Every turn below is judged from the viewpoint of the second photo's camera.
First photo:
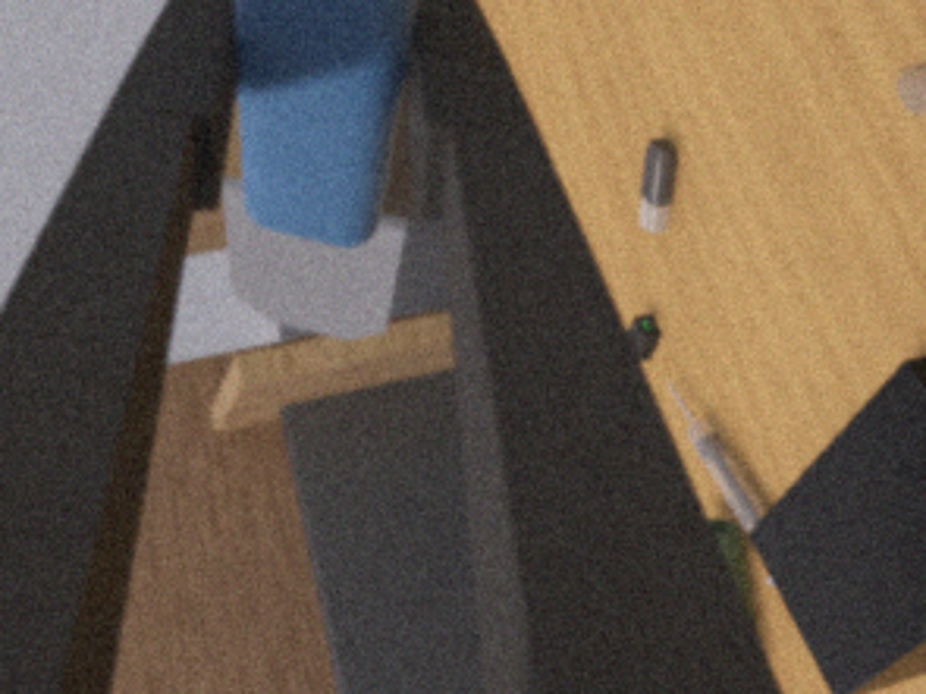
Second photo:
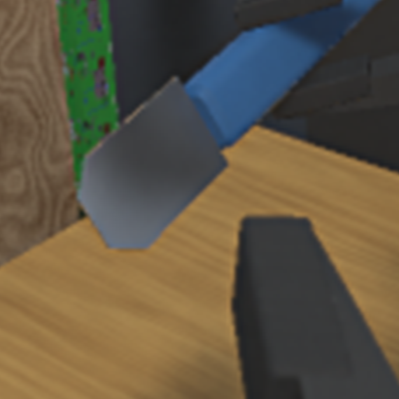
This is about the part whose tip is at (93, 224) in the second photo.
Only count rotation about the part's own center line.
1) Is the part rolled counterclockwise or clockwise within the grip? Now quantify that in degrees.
Counterclockwise, 12°

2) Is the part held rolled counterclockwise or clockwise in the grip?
Counterclockwise
